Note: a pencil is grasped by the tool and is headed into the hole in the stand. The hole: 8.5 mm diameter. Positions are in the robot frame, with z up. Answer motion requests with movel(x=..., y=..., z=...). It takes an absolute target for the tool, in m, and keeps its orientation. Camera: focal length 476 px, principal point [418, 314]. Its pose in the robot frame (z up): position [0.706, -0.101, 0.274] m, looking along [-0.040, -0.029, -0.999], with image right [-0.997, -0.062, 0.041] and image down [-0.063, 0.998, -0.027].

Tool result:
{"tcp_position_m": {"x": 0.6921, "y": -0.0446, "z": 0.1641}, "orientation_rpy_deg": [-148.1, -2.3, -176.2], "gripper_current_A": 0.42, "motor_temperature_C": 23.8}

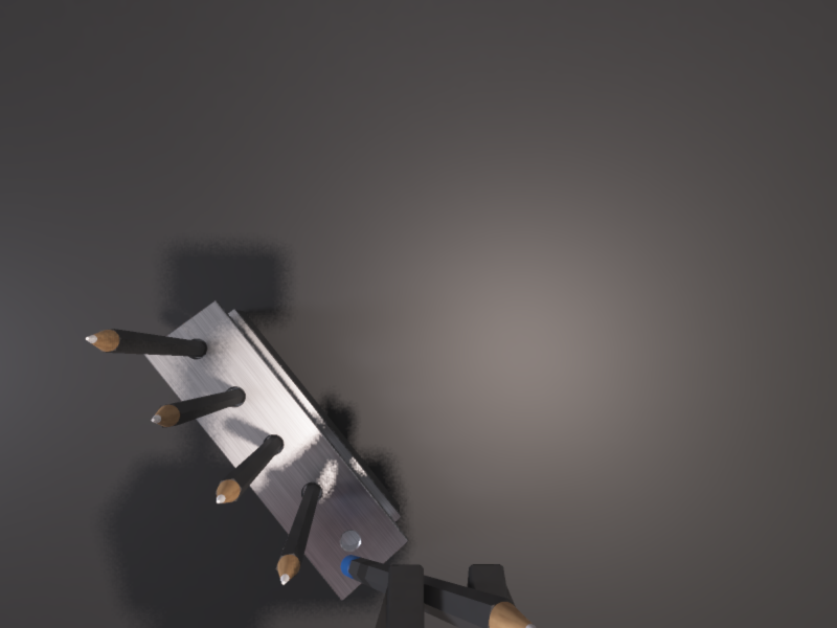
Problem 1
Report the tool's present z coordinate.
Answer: 0.1641

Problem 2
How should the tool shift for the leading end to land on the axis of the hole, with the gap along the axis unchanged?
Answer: movel(x=0.6918, y=-0.0416, z=0.1643)
